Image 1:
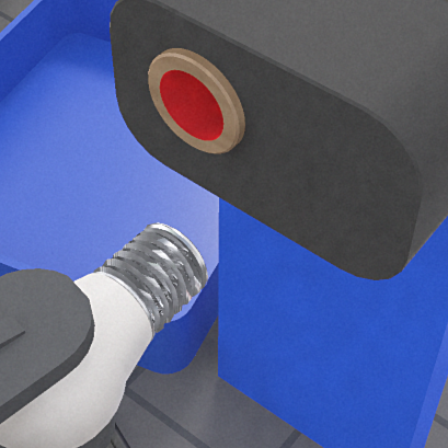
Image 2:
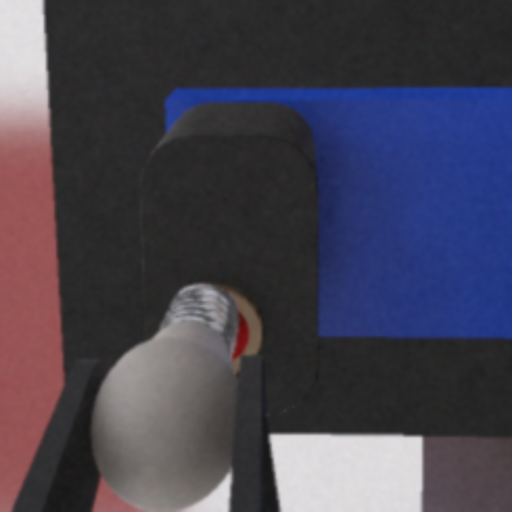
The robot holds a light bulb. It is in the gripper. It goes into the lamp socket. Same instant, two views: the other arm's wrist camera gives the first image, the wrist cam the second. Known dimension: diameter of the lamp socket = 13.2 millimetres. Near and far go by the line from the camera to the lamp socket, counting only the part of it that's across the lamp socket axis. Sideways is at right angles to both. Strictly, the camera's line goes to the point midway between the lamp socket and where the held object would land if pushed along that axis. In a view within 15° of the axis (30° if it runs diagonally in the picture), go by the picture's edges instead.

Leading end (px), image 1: [177, 255]
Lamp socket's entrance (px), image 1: [191, 106]
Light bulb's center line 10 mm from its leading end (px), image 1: [127, 300]
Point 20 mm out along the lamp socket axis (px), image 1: [103, 177]
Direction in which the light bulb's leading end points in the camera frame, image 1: [0.57, -0.54, 0.62]
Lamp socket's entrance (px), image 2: [217, 333]
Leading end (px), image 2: [204, 315]
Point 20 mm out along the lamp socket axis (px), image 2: [202, 398]
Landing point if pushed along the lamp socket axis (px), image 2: [221, 251]
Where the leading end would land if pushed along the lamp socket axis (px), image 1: [278, 160]
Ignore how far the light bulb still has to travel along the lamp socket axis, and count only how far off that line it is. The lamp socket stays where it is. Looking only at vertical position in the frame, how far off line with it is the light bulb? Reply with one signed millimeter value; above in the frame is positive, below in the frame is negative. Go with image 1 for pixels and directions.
-15.3 mm
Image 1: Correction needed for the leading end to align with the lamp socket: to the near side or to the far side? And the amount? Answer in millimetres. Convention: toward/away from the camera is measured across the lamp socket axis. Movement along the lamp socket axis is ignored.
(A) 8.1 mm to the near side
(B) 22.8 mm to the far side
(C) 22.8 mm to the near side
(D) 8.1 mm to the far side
D
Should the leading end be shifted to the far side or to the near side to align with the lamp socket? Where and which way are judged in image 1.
Far side
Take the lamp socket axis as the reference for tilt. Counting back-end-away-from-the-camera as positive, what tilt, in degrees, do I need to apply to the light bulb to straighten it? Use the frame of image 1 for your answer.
2 degrees
